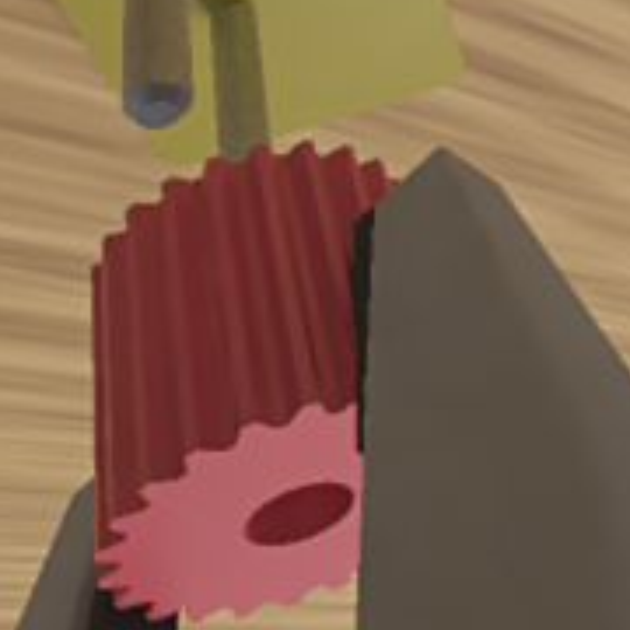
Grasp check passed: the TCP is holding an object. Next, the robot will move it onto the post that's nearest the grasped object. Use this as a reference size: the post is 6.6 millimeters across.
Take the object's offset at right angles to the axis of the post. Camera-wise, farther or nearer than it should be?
Farther
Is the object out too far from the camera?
Yes
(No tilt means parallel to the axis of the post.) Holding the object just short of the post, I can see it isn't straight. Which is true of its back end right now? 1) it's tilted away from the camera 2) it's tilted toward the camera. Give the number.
2
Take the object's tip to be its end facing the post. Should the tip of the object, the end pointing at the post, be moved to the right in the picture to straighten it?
Yes
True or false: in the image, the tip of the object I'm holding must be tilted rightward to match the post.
True
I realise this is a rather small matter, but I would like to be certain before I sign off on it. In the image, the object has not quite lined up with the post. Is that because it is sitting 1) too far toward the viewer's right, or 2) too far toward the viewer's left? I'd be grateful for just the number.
1
